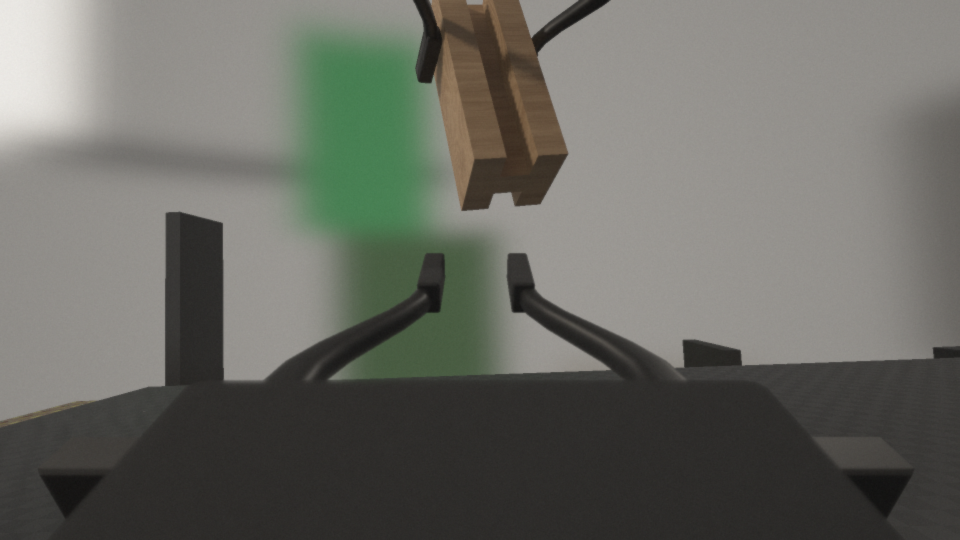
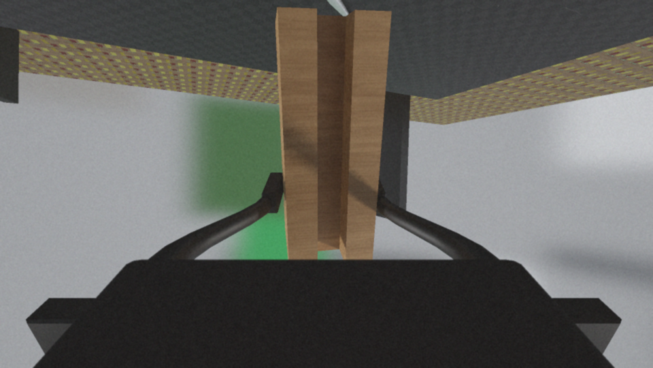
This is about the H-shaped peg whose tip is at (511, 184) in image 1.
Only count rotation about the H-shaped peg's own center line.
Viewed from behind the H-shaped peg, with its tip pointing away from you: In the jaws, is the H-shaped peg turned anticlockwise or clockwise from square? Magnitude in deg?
9.6 deg clockwise
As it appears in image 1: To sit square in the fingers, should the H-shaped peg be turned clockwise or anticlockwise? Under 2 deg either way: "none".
Clockwise
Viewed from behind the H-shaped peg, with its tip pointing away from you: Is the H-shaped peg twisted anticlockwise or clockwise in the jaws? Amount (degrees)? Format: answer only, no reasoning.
9.6 deg clockwise
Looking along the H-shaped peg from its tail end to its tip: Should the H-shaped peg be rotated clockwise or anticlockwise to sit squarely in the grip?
Anticlockwise
